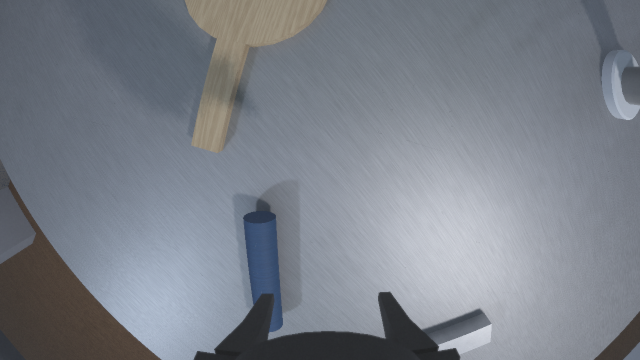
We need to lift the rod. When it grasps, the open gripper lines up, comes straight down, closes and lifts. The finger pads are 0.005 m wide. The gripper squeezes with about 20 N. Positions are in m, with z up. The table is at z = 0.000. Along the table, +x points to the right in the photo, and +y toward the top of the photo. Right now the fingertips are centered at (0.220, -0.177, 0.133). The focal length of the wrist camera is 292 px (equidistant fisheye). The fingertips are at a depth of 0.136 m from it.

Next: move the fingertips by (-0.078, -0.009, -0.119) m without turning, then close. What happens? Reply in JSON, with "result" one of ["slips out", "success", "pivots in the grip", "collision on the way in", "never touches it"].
{"result": "collision on the way in"}
